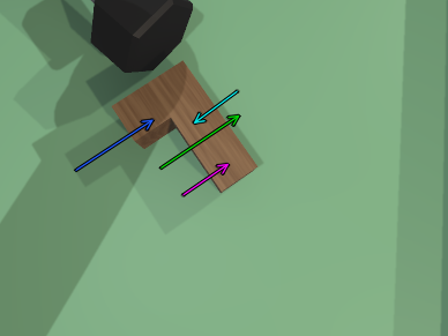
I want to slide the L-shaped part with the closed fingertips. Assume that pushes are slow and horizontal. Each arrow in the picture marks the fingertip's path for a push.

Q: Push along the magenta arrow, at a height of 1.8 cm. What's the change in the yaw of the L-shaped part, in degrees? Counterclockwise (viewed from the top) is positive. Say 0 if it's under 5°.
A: 23

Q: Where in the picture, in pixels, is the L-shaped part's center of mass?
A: (188, 126)

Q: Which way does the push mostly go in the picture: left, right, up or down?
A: right

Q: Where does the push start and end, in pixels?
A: From (183, 194) to (227, 164)
